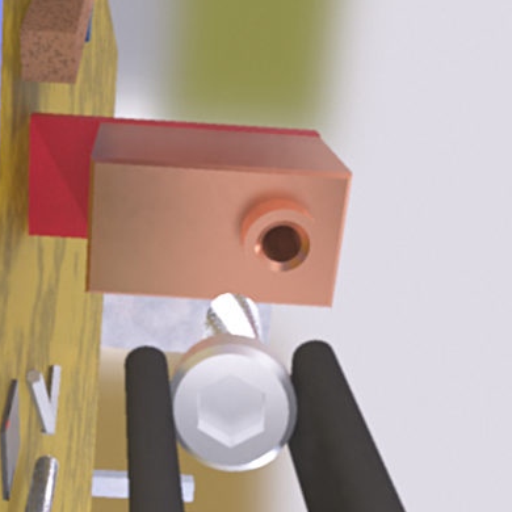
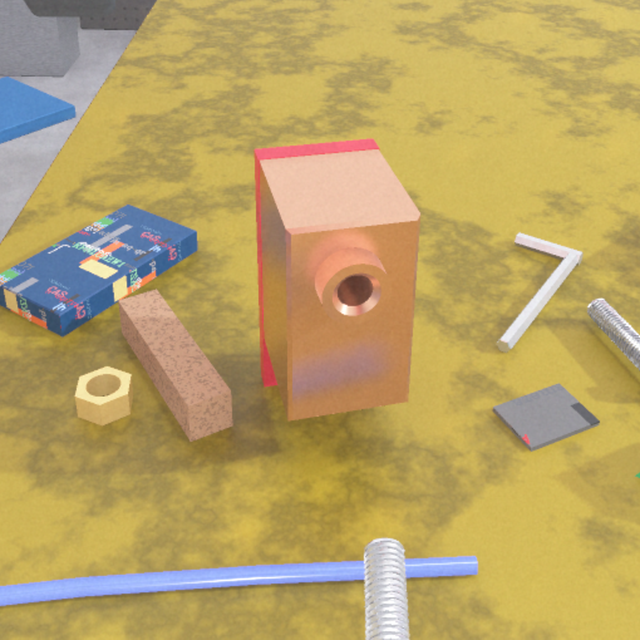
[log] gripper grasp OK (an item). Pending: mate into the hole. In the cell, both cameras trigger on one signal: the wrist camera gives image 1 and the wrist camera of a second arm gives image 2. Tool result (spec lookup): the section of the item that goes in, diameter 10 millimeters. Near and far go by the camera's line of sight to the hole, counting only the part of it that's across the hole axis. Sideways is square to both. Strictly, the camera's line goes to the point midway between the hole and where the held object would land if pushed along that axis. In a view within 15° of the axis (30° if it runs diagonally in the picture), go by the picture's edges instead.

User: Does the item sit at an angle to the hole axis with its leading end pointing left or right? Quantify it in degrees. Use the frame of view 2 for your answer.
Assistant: 16° right

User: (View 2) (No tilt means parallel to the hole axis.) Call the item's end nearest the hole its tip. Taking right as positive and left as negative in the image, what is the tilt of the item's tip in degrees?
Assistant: 16°

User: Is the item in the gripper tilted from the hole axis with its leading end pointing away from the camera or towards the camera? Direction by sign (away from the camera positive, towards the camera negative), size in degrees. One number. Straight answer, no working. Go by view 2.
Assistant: -2

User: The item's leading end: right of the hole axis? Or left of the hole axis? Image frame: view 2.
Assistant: Left

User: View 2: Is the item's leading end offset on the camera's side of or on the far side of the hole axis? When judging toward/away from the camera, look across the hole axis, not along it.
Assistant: Far side
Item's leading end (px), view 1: [232, 318]
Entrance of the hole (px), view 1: [282, 246]
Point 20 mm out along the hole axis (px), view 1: [295, 274]
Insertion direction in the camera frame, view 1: [0.01, -0.33, 0.94]
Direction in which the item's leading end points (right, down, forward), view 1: [0.12, -0.08, 0.99]
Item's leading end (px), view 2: [384, 549]
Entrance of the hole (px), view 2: [356, 294]
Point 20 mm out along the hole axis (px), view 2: [375, 333]
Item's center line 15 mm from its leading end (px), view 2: [386, 607]
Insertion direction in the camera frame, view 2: [-0.25, -0.46, 0.85]
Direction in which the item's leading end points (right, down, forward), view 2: [0.00, -0.58, 0.82]
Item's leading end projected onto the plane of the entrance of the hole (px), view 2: [316, 360]
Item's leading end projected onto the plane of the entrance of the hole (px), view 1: [206, 199]

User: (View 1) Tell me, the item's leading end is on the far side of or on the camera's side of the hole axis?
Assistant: Camera's side

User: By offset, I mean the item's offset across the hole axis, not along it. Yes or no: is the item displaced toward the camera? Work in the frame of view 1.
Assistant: Yes
